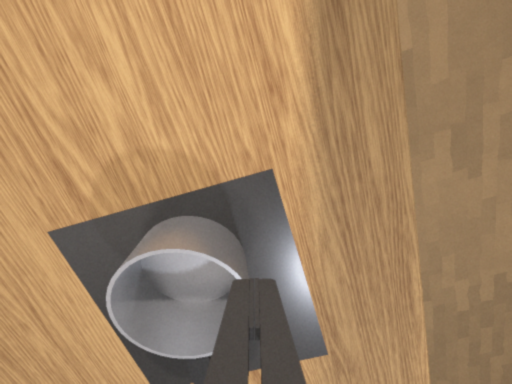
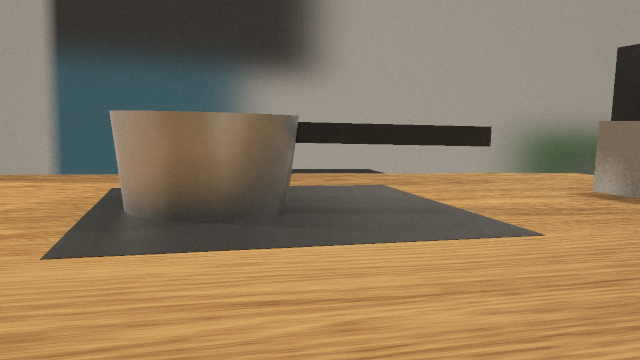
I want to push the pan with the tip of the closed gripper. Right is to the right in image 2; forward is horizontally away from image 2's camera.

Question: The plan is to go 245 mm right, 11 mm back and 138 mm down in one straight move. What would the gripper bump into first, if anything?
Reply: Nothing
